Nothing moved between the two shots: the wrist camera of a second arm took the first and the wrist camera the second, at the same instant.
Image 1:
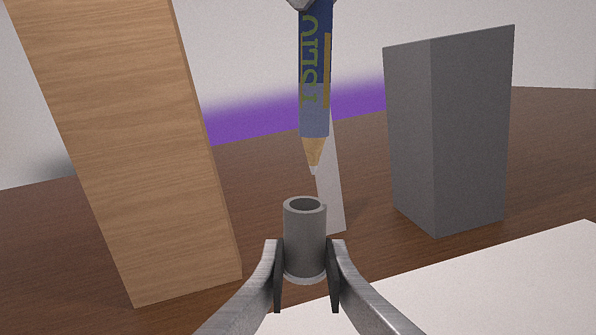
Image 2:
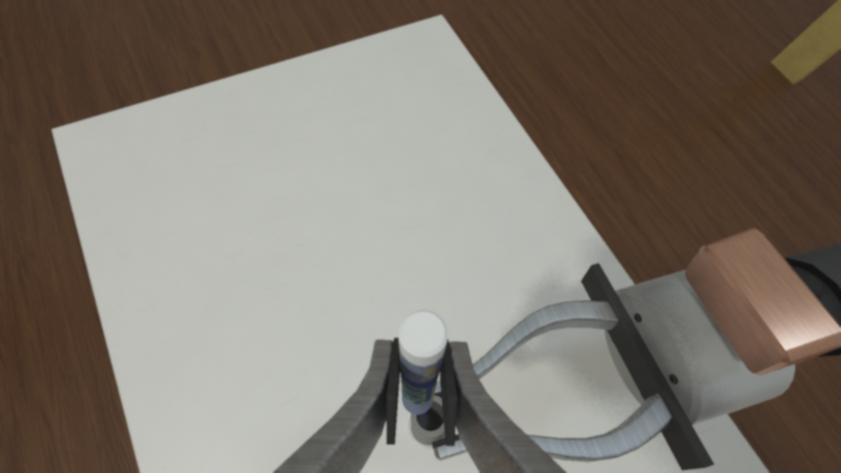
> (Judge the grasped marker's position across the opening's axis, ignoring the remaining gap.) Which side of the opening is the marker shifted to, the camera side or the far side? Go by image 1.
The far side, 6.2 mm.
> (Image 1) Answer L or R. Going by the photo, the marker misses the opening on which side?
R
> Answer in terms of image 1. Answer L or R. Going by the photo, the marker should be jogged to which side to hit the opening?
L
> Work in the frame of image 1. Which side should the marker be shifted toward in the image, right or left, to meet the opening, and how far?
Left, 3.4 mm
